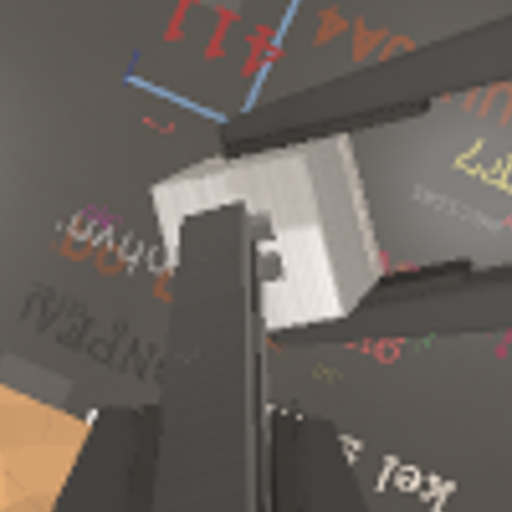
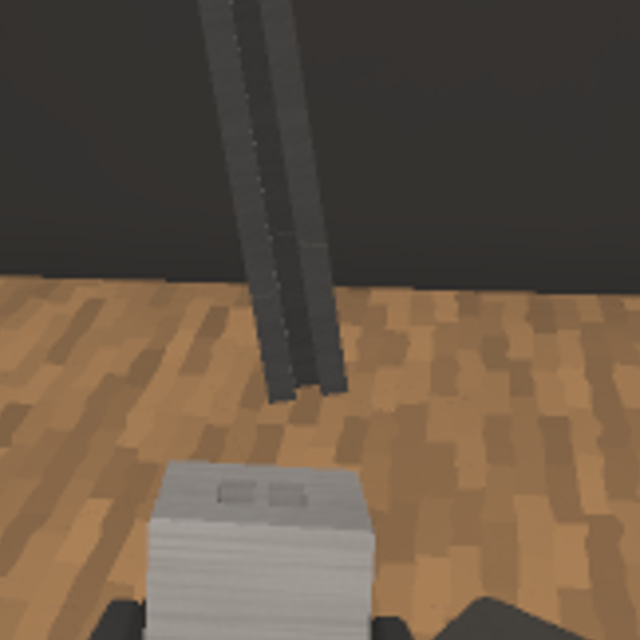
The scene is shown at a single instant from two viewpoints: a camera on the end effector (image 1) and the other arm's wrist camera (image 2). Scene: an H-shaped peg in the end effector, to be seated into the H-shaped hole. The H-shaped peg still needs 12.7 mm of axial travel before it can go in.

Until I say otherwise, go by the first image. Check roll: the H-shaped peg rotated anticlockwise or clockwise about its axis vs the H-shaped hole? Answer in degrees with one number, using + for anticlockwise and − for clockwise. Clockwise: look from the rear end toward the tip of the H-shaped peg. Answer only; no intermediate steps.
1
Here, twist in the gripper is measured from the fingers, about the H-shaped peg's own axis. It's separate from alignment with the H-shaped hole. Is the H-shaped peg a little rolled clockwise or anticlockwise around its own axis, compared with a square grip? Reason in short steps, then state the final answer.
Across its tip, its midline runs from [190, 246] to [253, 229]
Square in the fingers, that would run from [189, 236] to [254, 240]
So it's rolled about 20° anticlockwise
So: anticlockwise
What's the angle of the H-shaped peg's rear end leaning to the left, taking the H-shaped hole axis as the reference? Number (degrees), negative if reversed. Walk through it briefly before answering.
Tip at [221, 238]
50 mm back along its center line: [215, 426]
If it were straight, that would be at [58, 347]
The difference has a component of 148.5 px to the right
At about 10.43 px/mm, that's 148.5 / 10.43 = 14.2 mm
Its rear end leans asin(14.2 / 50) = 16° that way, so its tip points to the left
So: -16
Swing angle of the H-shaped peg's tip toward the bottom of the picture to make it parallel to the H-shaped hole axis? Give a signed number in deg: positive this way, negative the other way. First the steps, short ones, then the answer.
Tip at [221, 238]
50 mm back along its center line: [215, 426]
If it were straight, that would be at [58, 347]
The difference has a component of 70.8 px toward the bottom of the picture
At about 10.82 px/mm, that's 70.8 / 10.82 = 6.5 mm
Its rear end leans asin(6.5 / 50) = 7° that way, so its tip points toward the top of the picture
So: 7
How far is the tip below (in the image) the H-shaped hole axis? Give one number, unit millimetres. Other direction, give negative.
-4.3
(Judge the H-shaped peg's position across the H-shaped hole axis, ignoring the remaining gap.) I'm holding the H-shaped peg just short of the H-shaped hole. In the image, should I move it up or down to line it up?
down
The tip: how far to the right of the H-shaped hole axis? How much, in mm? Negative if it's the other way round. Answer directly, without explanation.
0.8
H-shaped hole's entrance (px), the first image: [244, 251]
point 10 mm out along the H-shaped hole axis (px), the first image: [222, 267]
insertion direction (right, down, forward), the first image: [0.34, -0.08, 0.94]
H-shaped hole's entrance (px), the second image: [262, 492]
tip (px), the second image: [306, 381]
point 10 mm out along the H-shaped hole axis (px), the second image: [266, 400]
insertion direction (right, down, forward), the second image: [-0.04, 0.99, 0.14]
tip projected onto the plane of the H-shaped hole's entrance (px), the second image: [300, 500]
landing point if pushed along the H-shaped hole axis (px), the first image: [250, 219]
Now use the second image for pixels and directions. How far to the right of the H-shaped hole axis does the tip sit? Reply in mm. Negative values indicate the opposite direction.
4.0
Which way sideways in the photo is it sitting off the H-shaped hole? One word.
right
